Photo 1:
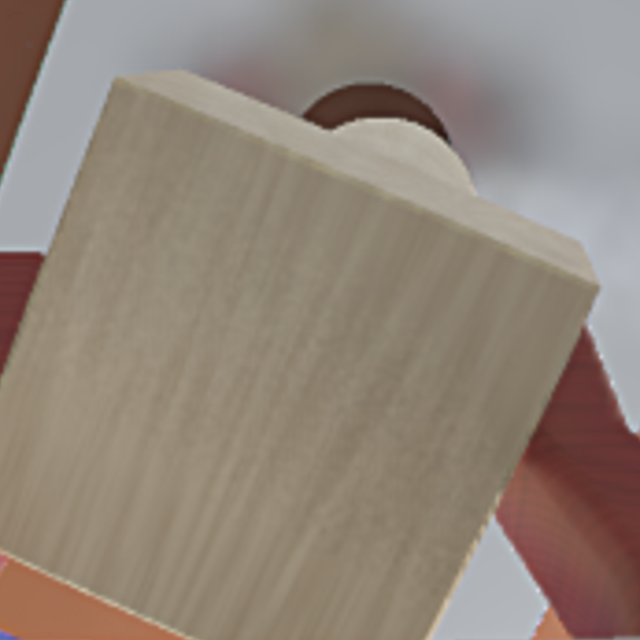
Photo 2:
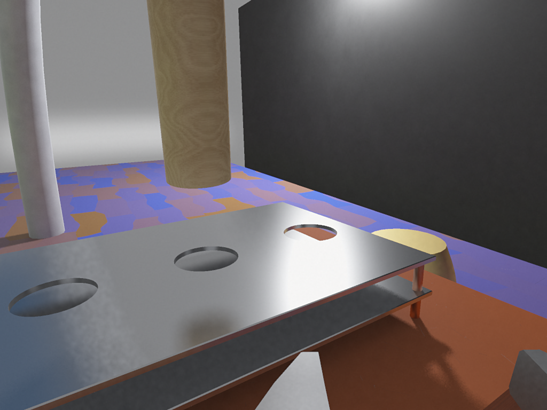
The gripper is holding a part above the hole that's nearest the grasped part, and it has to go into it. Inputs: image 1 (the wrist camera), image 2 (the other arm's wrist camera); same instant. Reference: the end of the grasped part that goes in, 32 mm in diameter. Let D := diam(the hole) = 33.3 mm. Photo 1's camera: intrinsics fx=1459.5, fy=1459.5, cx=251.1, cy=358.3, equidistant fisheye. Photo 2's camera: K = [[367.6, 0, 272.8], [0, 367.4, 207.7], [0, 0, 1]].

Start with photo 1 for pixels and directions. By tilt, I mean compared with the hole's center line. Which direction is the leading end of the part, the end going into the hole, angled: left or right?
right

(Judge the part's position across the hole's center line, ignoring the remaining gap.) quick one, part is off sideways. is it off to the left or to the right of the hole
to the right

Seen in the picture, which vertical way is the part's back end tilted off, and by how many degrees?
Up, 4°
